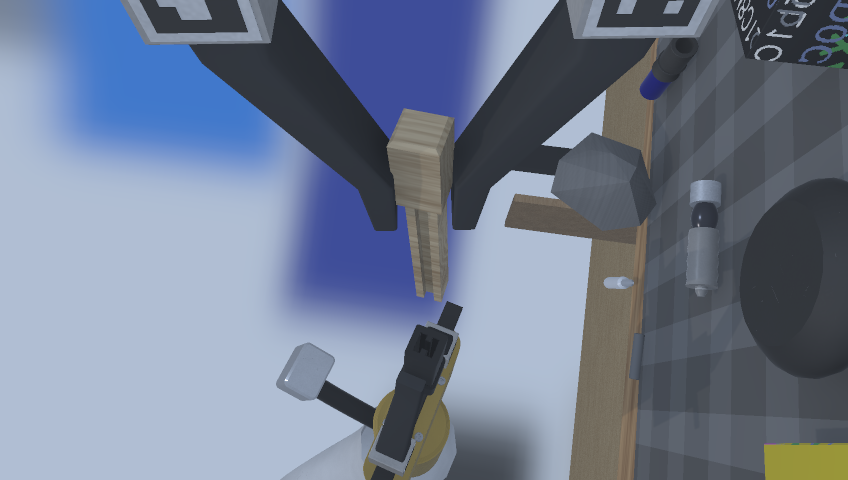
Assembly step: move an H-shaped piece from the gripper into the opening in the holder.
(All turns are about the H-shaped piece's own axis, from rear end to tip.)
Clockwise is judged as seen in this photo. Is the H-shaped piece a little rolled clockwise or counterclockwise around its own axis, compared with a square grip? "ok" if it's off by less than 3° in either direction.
Clockwise
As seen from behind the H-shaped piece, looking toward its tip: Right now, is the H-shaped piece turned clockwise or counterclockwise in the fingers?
Clockwise
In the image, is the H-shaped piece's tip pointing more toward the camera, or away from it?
Away
